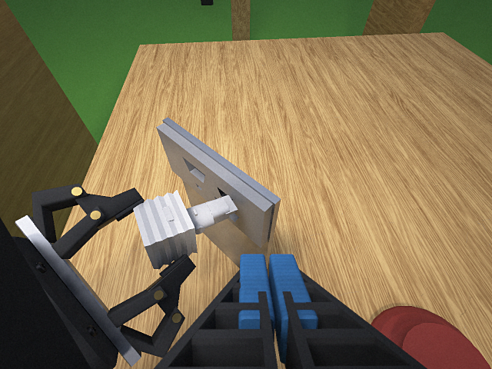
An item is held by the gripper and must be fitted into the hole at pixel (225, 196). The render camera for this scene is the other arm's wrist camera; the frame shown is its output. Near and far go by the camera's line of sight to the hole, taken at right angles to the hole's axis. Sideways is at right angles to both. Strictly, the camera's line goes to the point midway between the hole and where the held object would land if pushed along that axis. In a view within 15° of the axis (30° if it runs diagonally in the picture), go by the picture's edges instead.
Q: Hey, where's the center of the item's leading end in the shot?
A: (232, 204)
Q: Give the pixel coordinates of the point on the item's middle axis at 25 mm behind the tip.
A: (196, 218)
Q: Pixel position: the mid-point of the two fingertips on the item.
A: (164, 228)
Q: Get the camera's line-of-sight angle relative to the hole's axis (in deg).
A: 69
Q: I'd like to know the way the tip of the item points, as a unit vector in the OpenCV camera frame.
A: [0.87, -0.29, 0.39]
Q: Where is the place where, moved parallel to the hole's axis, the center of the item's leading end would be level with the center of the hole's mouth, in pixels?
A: (235, 202)
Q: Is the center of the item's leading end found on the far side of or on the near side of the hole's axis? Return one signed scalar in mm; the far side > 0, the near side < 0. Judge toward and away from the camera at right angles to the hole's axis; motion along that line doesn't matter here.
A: -7
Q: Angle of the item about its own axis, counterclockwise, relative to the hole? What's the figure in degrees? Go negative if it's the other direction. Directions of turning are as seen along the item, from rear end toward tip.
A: 1
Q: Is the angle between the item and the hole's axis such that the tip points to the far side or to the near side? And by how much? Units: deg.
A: 2° to the near side
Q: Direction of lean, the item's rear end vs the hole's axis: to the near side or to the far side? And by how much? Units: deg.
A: 2° to the far side
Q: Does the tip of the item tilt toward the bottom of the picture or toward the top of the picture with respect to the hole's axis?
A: Down
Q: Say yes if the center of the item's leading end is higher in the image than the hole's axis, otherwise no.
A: No
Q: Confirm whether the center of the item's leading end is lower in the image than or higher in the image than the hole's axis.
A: Lower
